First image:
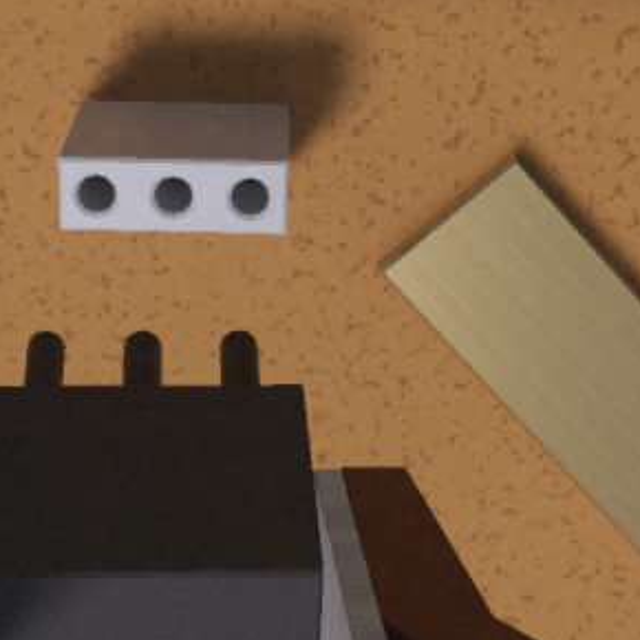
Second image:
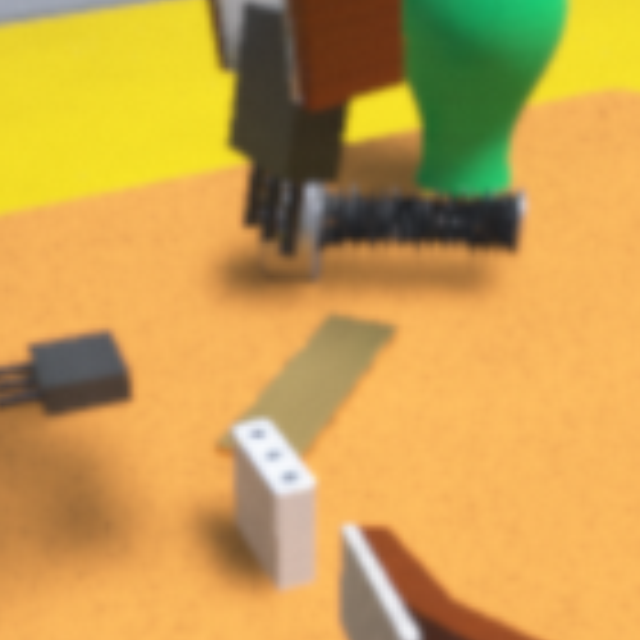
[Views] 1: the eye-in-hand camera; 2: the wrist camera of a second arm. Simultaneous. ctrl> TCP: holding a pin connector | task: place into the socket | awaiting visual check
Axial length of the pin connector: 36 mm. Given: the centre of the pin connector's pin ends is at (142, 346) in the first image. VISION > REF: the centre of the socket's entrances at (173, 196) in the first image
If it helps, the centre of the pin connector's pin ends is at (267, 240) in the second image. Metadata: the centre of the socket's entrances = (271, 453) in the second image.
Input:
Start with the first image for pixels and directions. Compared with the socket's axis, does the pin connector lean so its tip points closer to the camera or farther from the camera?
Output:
Closer
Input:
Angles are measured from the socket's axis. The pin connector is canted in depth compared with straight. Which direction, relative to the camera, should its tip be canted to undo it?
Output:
Away from the camera
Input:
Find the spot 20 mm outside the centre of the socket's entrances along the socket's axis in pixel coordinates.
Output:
(161, 256)
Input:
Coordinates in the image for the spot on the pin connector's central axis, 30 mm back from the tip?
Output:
(139, 573)
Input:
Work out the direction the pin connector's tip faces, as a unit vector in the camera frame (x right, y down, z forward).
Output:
[-0.02, -0.53, 0.85]
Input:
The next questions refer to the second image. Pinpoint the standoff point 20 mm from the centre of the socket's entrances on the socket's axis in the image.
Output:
(270, 363)
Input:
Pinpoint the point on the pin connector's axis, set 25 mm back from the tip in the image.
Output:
(290, 84)
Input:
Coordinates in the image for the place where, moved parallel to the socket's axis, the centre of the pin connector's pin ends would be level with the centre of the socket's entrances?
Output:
(271, 453)
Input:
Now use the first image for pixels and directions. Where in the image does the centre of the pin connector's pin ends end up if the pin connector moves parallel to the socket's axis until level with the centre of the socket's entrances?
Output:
(172, 196)
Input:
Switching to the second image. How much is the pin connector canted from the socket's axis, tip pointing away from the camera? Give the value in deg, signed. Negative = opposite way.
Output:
-8
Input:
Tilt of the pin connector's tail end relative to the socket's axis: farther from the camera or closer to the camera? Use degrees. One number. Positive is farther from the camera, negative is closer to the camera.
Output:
8
